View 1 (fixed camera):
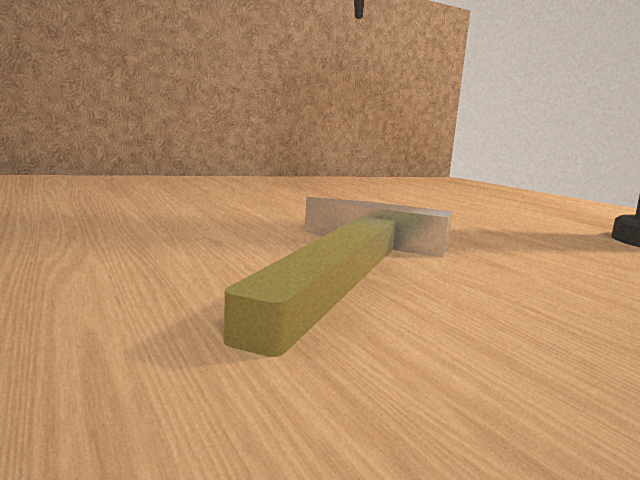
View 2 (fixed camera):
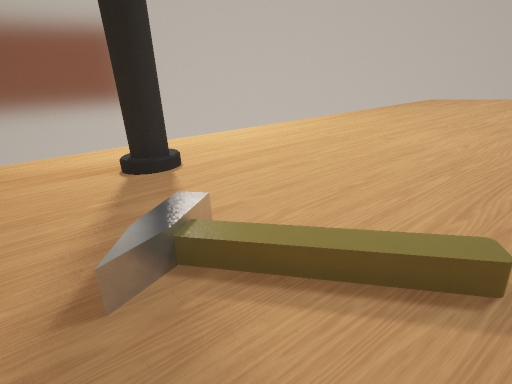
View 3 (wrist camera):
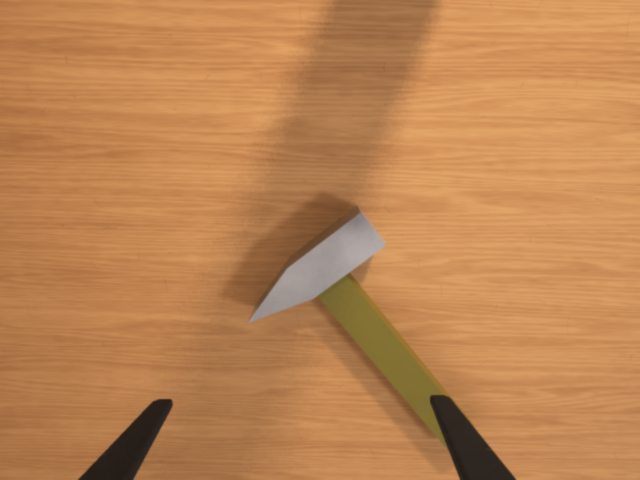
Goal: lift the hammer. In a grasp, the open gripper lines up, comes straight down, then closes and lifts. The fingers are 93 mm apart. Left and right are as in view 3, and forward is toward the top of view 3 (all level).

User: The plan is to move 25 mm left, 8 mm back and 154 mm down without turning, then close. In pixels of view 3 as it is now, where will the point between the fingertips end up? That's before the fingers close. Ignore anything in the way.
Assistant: (278, 274)

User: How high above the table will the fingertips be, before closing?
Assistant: 16 mm

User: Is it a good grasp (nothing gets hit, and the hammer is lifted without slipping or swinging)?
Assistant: No.
